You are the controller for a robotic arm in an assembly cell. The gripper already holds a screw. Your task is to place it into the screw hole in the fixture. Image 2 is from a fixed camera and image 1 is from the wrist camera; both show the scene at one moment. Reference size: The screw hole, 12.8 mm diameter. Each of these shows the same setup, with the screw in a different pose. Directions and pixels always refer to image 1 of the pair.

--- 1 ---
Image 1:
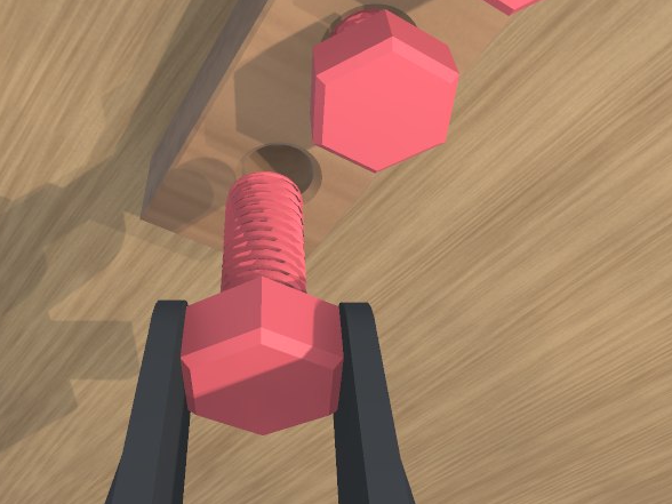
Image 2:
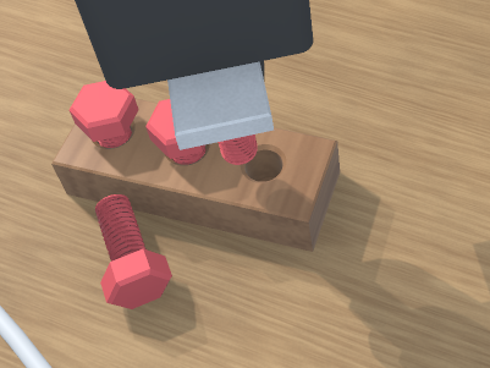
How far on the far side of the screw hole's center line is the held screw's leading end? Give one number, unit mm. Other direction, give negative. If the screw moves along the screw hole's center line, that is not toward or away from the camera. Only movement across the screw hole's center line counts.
-6.8

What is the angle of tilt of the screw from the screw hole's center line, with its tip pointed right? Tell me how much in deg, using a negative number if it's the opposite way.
1
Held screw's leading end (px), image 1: (264, 199)
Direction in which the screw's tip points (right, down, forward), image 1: [0.01, -0.69, 0.72]

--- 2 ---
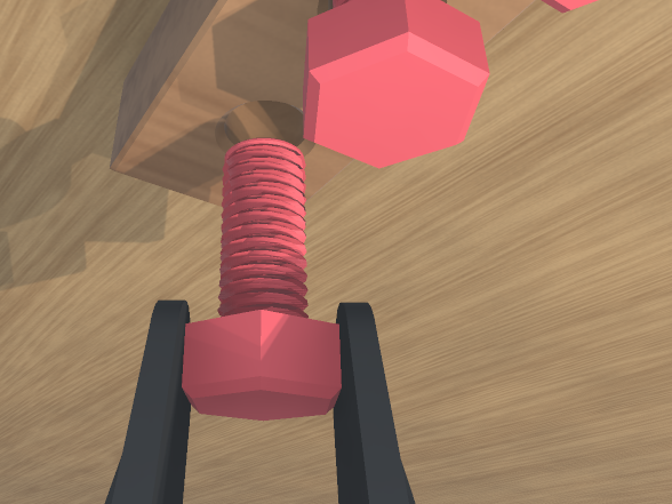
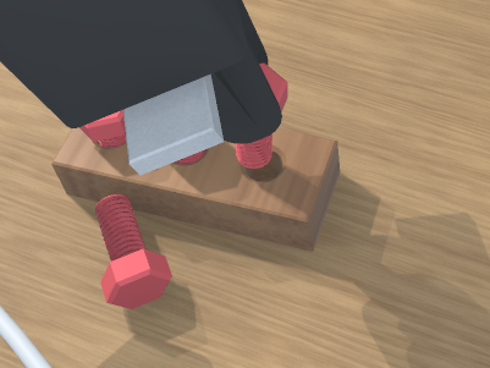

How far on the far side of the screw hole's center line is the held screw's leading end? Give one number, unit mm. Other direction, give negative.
-2.4

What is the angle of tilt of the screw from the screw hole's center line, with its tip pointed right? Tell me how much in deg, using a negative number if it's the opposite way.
-1
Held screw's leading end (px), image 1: (264, 158)
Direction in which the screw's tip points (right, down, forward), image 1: [0.01, -0.91, 0.41]

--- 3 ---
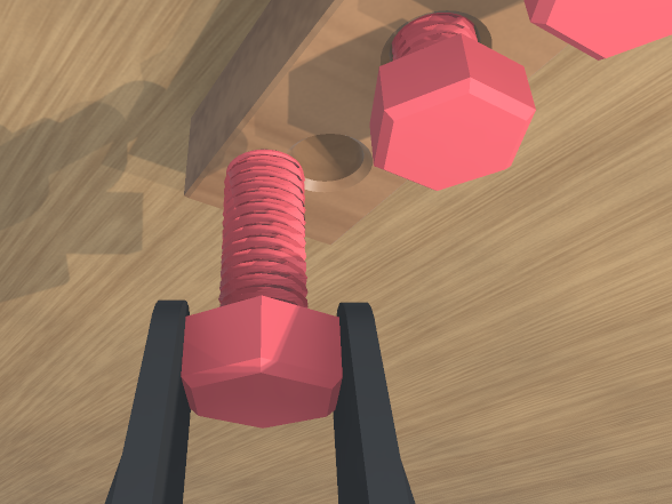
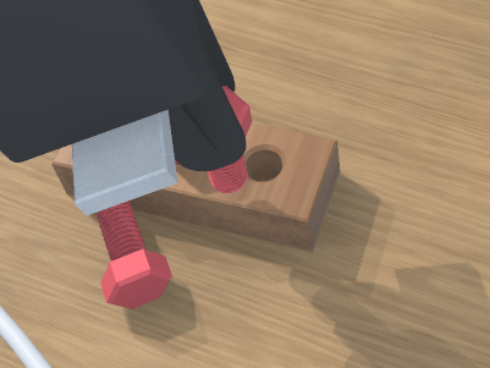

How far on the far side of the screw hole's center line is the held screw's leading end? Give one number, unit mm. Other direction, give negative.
-12.3

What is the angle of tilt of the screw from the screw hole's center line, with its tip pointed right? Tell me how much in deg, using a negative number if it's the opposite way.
0
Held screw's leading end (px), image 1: (264, 173)
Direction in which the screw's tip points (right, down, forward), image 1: [0.01, -0.84, 0.54]

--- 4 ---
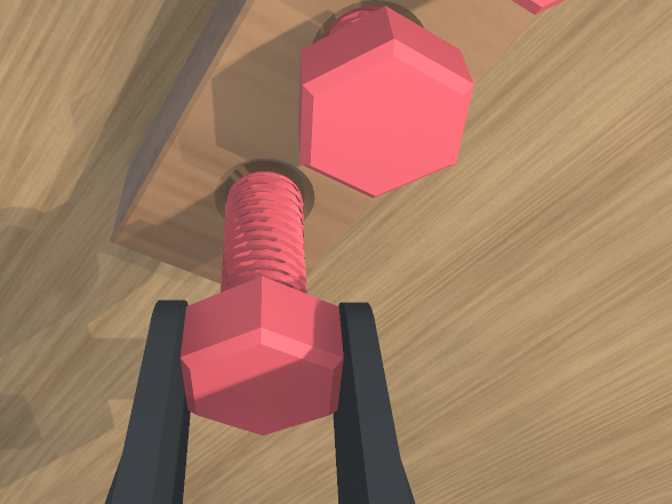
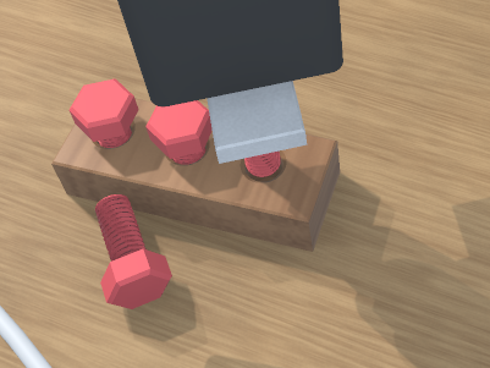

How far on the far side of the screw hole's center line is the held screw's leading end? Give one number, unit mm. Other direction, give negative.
0.0

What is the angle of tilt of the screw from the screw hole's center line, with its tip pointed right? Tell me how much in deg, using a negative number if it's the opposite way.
0
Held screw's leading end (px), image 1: (264, 199)
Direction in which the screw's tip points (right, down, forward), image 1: [0.01, -0.69, 0.72]

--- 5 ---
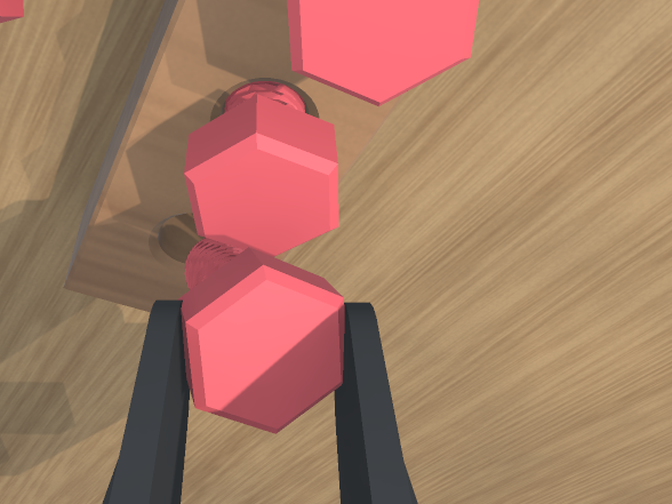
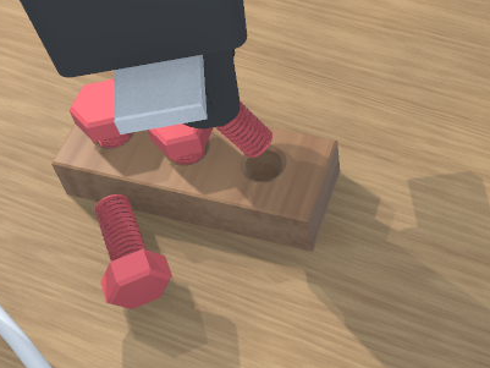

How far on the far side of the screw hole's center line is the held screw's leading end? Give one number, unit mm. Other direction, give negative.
-0.8

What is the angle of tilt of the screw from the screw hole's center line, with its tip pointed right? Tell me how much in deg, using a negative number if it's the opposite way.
-10
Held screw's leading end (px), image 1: (219, 267)
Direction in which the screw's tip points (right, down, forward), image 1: [-0.23, -0.26, 0.94]
